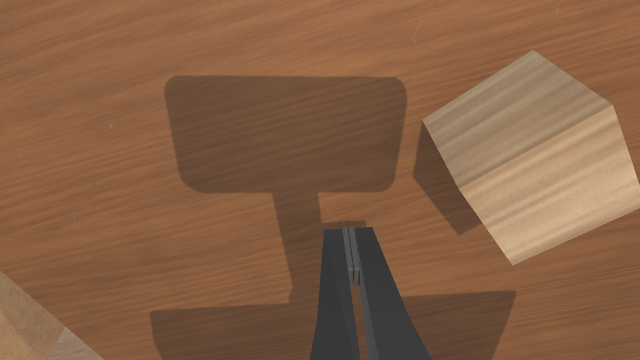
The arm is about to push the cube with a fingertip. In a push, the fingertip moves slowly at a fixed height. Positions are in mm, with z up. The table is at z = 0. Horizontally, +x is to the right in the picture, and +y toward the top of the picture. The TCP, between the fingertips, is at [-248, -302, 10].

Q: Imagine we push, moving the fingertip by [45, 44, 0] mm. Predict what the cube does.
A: It slides, and turns clockwise by about 35° (seen from above).

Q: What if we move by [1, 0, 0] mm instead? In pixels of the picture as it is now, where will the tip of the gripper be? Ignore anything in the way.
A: [351, 234]
